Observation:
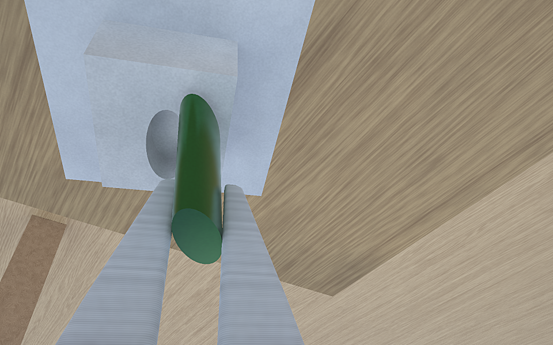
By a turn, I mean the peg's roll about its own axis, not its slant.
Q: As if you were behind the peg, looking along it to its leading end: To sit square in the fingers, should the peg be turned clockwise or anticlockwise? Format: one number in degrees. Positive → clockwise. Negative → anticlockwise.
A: 15

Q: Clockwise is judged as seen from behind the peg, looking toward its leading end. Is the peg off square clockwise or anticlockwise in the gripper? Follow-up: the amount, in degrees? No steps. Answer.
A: 15 degrees anticlockwise

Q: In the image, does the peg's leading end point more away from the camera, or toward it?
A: away
